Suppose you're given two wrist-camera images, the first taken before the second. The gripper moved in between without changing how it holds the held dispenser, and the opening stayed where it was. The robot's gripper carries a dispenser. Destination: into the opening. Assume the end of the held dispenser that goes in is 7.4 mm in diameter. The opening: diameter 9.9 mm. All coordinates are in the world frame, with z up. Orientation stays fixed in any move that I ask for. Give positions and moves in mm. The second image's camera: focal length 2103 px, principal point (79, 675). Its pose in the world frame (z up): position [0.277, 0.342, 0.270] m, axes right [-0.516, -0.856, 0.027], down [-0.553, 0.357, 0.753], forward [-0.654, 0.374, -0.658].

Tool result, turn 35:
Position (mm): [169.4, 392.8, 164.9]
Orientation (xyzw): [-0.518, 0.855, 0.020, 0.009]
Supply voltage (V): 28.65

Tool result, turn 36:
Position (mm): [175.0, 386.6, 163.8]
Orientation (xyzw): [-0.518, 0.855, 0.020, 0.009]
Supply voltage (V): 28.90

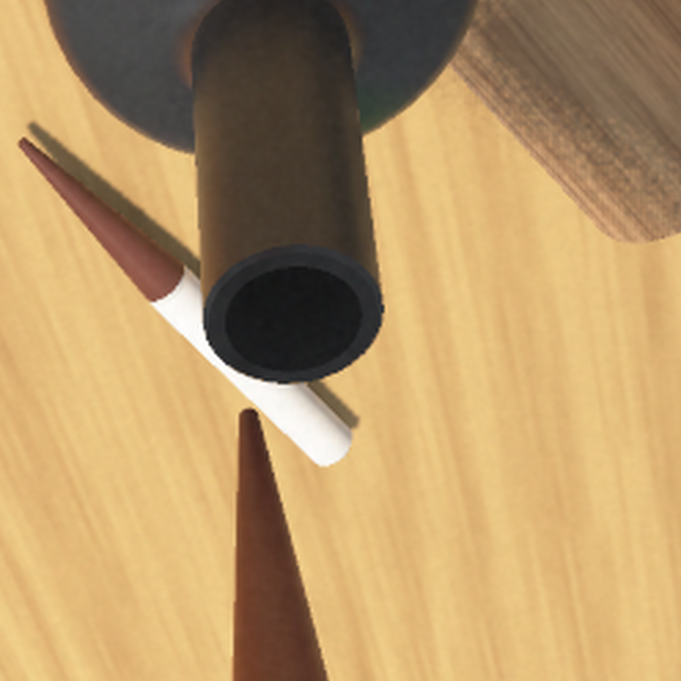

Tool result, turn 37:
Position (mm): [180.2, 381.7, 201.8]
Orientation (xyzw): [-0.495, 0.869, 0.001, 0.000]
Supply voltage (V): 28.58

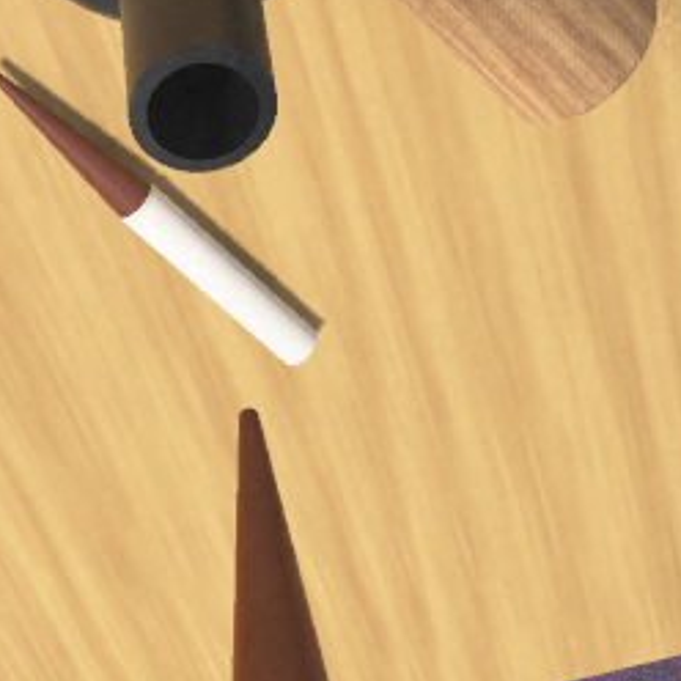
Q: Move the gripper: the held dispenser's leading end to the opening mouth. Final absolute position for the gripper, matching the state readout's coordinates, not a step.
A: [180.0, 382.7, 161.8]

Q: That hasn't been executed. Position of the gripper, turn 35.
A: [169.4, 392.8, 164.9]

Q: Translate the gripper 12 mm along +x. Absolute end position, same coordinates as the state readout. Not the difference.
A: [192.2, 381.7, 201.8]

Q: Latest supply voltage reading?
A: 28.58 V
